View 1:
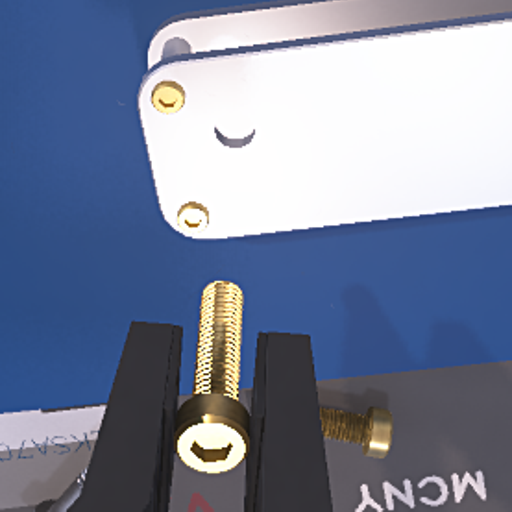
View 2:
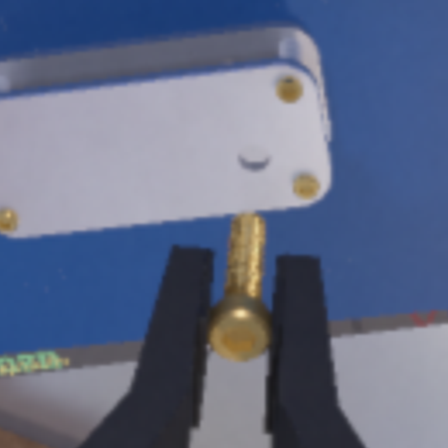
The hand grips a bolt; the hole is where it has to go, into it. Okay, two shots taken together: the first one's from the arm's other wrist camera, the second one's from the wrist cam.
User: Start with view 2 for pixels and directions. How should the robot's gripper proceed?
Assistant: Tilt the bolt's back end 3 deg farther from the camera, pivoting on its tip. Move the bolt 8.3 mm farther from the camera. Then guide it straight in.
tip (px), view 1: (222, 295)
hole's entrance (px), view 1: (234, 130)
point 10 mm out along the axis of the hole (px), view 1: (232, 163)
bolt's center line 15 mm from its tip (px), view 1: (216, 374)
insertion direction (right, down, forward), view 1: [0.03, -0.38, 0.92]
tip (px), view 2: (248, 224)
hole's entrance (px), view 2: (254, 157)
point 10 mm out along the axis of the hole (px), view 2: (251, 188)
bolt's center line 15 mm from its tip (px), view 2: (243, 283)
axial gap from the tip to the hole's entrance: 31.3 mm
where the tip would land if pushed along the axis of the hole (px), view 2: (256, 123)
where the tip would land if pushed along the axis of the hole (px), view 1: (232, 174)
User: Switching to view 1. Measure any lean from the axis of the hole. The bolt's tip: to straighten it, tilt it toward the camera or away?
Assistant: Away, by 3°.
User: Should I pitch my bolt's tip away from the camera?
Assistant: Yes.
